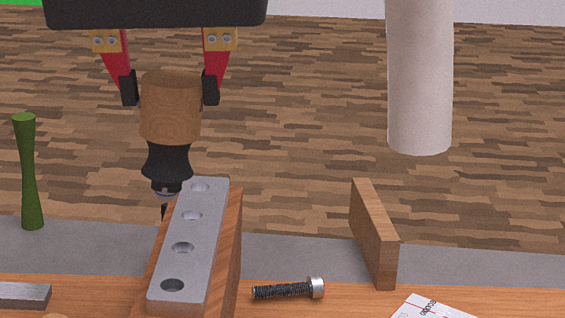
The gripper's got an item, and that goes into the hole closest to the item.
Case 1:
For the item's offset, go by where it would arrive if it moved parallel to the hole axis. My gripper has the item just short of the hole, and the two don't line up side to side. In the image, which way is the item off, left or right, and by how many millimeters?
Left, 3 mm
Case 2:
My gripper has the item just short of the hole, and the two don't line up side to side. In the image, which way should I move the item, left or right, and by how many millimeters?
Right, 3 mm
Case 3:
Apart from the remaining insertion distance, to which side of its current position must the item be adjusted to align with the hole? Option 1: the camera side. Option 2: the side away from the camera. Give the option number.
1
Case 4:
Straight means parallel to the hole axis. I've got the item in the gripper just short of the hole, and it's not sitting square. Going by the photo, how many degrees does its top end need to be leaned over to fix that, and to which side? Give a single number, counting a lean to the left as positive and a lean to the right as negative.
4°
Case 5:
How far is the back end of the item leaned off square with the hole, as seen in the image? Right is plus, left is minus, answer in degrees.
4°
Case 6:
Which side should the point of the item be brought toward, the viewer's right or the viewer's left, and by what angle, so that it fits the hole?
The viewer's right, 4°
